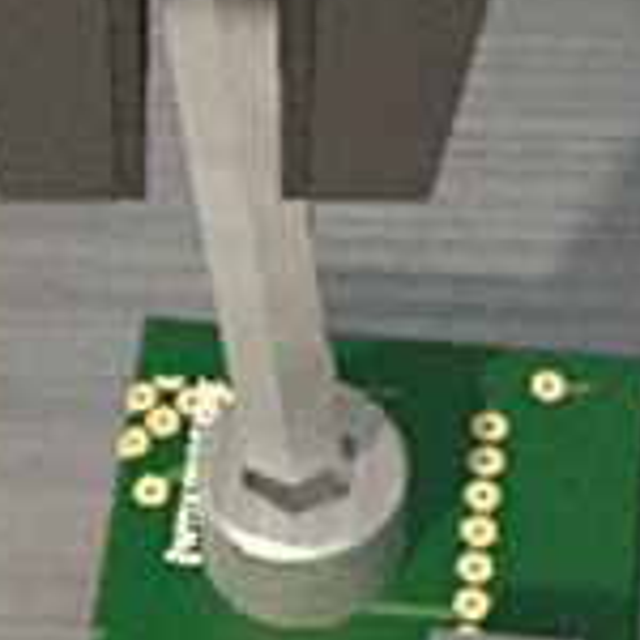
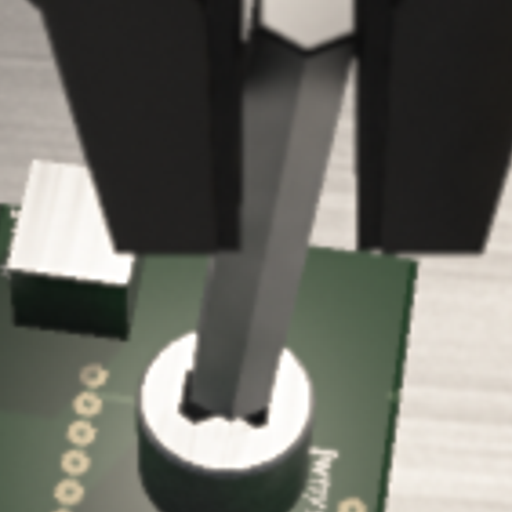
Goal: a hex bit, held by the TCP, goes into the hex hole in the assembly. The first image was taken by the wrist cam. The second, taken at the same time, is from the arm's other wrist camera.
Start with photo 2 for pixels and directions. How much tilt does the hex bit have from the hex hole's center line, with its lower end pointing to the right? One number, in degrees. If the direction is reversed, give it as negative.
-4

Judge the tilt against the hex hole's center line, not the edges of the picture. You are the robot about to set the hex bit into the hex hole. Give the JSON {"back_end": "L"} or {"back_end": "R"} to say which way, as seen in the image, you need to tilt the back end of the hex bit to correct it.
{"back_end": "L"}

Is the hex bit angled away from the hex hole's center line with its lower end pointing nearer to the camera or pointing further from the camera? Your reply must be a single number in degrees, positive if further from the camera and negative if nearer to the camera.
5

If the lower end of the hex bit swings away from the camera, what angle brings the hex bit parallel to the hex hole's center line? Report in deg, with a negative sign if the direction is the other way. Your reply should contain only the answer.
-5

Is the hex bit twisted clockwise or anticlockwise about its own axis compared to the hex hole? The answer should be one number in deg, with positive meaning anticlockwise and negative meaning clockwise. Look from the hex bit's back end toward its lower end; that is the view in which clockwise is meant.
8

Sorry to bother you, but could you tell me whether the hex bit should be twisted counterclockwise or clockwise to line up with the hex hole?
Clockwise

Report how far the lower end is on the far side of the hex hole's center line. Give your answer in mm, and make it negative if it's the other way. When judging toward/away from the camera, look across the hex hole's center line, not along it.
-0.1
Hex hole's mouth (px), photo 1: (299,463)
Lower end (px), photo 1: (294,446)
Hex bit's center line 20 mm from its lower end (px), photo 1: (252,186)
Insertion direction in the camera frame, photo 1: [0.05, 0.49, 0.87]
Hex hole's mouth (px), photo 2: (226,397)
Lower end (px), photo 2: (230,384)
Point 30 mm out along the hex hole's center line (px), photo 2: (237,80)
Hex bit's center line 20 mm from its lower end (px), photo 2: (265,211)
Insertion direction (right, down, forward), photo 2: [-0.05, 0.48, 0.88]
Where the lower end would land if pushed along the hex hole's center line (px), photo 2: (230,398)
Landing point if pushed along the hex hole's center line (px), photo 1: (295,462)

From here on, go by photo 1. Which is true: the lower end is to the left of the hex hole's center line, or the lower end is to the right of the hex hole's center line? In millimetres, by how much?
0.2 mm left

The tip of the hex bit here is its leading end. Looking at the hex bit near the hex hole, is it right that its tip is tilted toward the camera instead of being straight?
Yes
